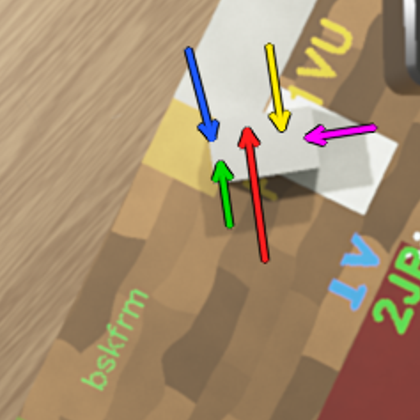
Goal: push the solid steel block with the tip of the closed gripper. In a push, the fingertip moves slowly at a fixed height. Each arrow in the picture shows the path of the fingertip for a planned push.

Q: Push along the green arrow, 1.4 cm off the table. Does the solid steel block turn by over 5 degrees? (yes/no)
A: yes
